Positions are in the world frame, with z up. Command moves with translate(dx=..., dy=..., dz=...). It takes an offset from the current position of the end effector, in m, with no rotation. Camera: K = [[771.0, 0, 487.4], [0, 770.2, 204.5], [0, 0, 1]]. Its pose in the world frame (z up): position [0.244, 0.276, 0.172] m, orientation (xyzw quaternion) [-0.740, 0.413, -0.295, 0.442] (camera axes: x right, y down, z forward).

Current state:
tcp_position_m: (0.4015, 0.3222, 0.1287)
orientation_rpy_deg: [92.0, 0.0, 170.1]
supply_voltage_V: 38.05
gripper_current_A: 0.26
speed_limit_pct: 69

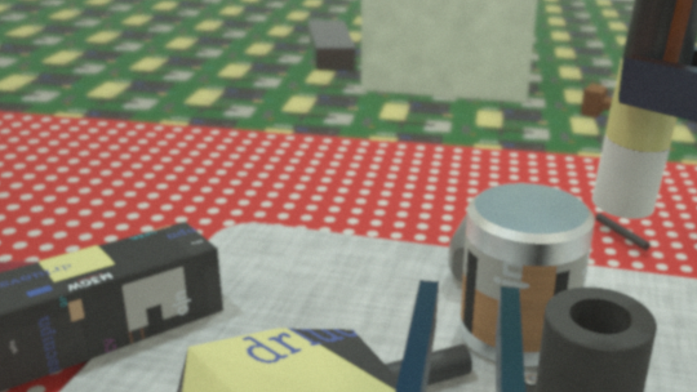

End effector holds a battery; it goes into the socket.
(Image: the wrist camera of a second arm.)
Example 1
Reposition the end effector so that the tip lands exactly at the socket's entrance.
translate(dx=-0.0022, dy=0.0002, dz=-0.0295)

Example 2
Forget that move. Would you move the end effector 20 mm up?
translate(dx=0.0000, dy=0.0000, dz=0.0200)
